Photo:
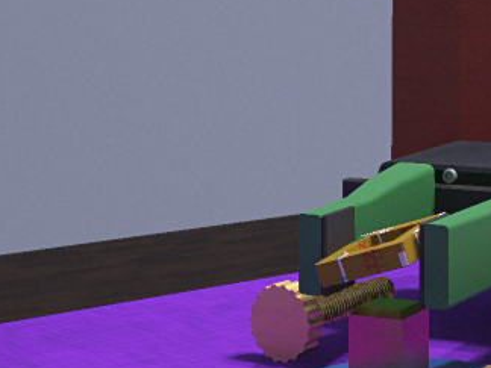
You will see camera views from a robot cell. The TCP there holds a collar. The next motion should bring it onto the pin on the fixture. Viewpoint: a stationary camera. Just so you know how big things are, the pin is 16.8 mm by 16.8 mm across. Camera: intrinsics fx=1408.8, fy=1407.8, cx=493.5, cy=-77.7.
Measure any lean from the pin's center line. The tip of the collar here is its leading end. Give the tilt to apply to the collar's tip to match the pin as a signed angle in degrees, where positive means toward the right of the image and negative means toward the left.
-18.9°
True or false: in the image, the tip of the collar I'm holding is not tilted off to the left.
True
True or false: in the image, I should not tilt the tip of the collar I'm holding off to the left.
False
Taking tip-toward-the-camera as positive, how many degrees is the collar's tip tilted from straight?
1.5 degrees
